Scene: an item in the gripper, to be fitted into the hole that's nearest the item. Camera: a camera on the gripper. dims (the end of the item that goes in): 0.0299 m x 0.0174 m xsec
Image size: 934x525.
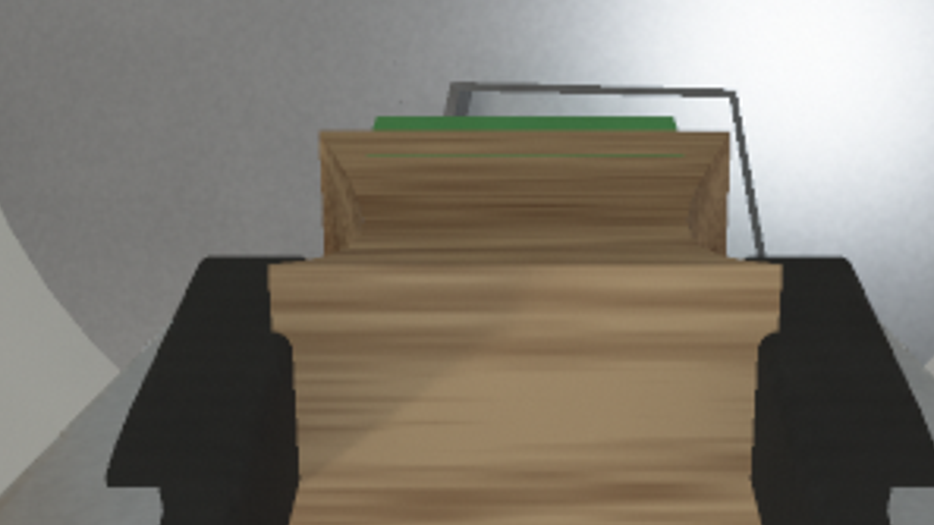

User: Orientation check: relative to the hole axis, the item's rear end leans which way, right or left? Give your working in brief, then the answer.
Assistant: Leading end at (525, 217)
30 mm back along its center line: (525, 390)
If it were straight, that would be at (446, 267)
The difference has a component of 74.4 px right
At about 16.05 px/mm, that's 74.4 / 16.05 = 4.6 mm
Its rear end leans asin(4.6 / 30) = 9° that way, so its leading end points left
Answer: Right

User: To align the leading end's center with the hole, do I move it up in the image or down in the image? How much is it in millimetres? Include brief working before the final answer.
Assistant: Leading end at (525, 217), hole at (588, 204)
Gap along the axis ≈ 23.7 mm
Pushed straight in, it lands at (566, 191)
Its miss has a component of 12.7 px up in the image
Scale that way ≈ 10.81 px/mm
Offset = 12.7 / 10.81 = 1.2 mm
Answer: Down, 1.2 mm

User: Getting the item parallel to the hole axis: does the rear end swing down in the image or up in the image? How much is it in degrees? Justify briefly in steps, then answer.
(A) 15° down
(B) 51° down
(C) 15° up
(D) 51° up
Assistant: Leading end at (525, 217)
30 mm back along its center line: (525, 390)
If it were straight, that would be at (446, 267)
The difference has a component of 124.2 px down in the image
At about 16.1 px/mm, that's 124.2 / 16.1 = 7.7 mm
Its rear end leans asin(7.7 / 30) = 15° that way, so its leading end points up in the image
Answer: C

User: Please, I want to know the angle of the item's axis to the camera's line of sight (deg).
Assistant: 21°

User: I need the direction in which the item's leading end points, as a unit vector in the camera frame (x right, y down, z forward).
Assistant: [0.00, -0.37, 0.93]
